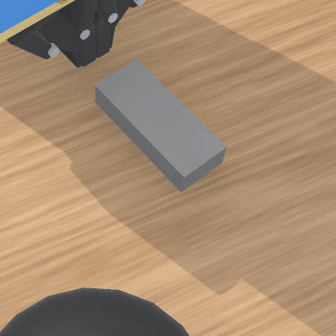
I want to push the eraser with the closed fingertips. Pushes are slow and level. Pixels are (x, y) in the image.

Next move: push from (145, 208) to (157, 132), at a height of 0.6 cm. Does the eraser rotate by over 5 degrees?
Yes
